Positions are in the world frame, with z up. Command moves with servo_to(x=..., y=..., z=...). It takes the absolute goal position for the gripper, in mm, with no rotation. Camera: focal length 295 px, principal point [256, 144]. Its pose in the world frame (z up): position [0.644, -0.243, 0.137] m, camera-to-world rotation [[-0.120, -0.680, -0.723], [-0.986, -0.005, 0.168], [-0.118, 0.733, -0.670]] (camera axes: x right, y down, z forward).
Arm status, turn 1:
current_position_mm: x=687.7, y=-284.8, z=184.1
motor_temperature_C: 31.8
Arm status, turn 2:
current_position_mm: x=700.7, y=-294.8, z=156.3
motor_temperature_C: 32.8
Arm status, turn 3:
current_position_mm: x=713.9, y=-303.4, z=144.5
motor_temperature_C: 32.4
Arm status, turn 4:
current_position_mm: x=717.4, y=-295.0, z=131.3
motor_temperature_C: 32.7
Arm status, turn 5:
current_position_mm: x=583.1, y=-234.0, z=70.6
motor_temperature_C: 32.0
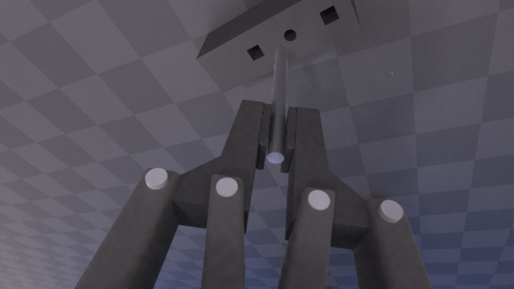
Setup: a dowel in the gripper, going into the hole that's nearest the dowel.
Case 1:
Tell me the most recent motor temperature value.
32.0 C
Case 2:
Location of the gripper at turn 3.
x=713.9, y=-303.4, z=144.5
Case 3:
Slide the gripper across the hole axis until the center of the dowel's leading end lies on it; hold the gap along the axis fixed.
servo_to(x=584.2, y=-236.8, z=70.6)
